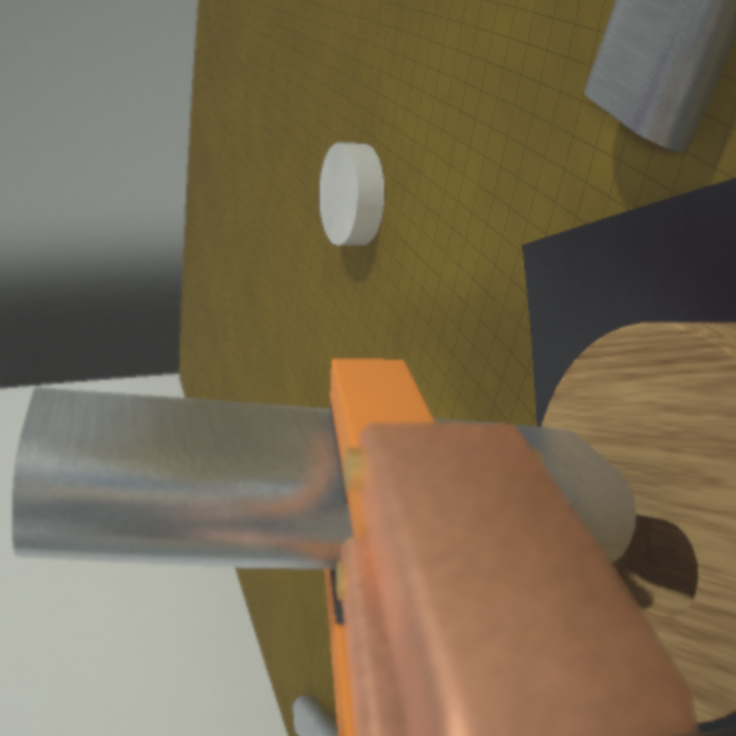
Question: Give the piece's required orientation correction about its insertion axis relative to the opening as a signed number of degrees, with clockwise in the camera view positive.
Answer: -25°

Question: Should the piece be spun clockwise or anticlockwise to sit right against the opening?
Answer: anticlockwise

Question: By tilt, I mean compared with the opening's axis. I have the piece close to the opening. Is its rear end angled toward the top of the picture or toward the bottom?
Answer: Top

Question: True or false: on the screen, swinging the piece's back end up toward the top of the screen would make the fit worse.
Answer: True

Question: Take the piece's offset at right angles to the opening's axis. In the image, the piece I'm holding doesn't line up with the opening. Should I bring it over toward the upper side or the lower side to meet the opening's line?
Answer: lower
